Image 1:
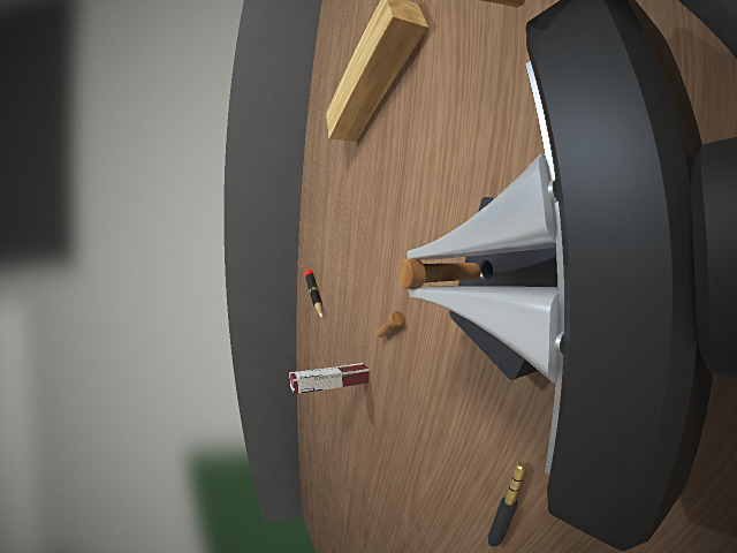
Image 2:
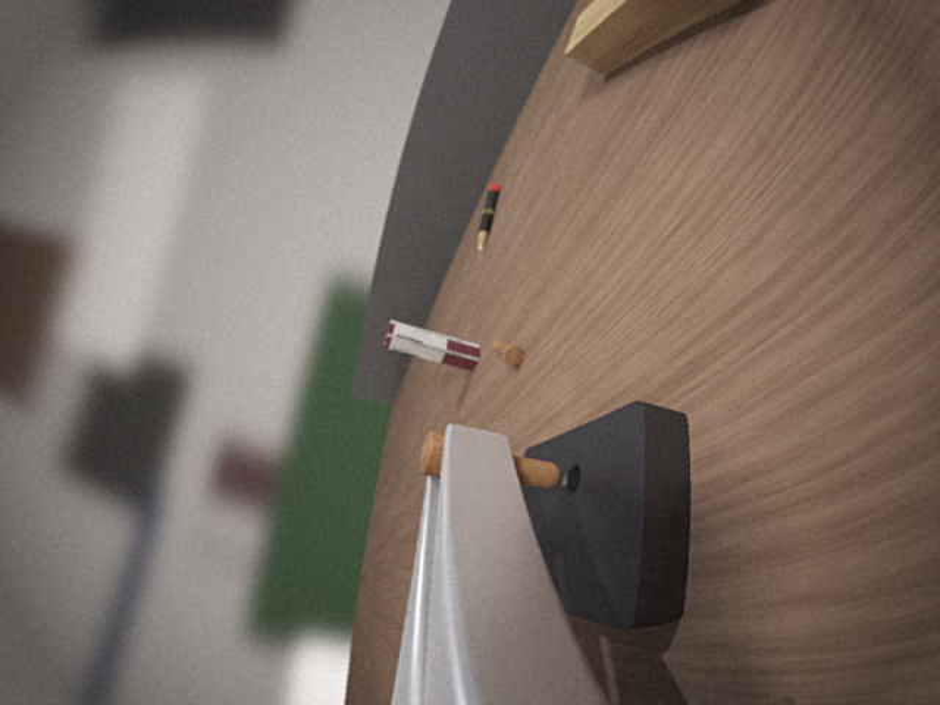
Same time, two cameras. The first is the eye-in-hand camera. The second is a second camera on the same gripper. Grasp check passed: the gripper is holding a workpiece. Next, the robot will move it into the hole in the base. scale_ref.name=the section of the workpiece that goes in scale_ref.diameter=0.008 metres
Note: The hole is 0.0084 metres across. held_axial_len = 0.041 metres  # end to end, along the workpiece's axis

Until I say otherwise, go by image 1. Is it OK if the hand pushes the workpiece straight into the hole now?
Yes. It's lined up and straight, so guide it straight in.
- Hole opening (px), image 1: (485, 270)
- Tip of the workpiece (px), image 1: (478, 270)
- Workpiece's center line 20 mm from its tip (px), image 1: (445, 272)
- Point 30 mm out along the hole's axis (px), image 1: (435, 272)
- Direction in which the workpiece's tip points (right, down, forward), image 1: [0.92, -0.04, 0.39]
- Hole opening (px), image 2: (571, 478)
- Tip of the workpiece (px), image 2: (558, 476)
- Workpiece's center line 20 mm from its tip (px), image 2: (497, 466)
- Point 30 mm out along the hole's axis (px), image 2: (479, 463)
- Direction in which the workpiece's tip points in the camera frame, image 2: [0.94, 0.26, 0.22]
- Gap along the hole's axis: 4.7 mm
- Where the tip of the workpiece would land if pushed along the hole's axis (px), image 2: (571, 478)
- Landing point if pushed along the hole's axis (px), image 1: (485, 270)
